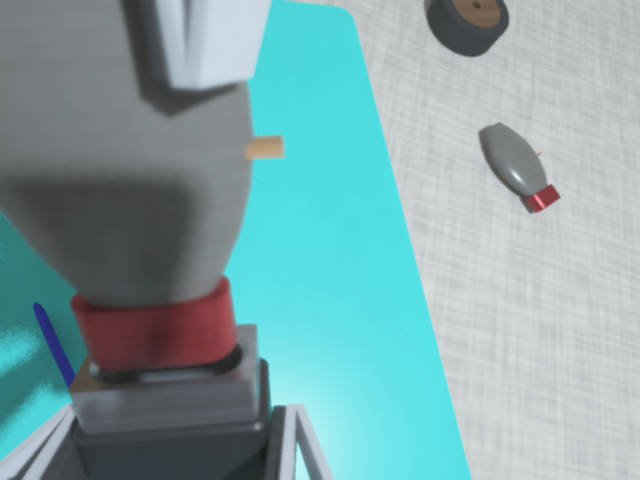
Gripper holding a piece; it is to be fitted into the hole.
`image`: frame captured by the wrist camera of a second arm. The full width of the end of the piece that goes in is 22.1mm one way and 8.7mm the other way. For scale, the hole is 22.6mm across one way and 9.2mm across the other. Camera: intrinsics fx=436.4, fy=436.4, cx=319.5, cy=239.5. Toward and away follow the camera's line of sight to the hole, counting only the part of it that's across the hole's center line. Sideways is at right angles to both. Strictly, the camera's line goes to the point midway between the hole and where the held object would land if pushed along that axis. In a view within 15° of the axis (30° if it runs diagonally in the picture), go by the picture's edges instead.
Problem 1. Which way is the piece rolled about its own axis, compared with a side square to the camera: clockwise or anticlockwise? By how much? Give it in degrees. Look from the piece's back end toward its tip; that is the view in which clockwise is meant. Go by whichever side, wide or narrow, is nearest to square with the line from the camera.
clockwise, 20°

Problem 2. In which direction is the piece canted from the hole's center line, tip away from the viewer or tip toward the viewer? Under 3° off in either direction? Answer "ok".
ok

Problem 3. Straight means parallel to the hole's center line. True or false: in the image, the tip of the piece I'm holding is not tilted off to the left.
True

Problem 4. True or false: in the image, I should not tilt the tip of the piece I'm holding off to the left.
False

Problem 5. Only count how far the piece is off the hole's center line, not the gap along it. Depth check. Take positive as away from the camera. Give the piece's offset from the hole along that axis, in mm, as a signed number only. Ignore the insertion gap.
-1.5

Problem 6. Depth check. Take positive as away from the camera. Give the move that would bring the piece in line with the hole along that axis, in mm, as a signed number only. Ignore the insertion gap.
+1.5

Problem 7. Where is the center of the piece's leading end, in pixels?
(166, 347)

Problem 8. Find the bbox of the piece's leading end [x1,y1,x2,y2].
[94, 326, 234, 370]

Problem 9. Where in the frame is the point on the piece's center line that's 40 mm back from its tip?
(96, 71)

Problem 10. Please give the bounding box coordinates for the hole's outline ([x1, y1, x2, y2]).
[96, 333, 242, 378]

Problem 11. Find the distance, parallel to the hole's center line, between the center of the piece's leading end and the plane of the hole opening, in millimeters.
2.9 mm

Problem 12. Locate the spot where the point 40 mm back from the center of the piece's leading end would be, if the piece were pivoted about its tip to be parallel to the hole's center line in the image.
(109, 70)

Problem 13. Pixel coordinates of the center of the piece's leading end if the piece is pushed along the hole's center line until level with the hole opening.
(169, 361)
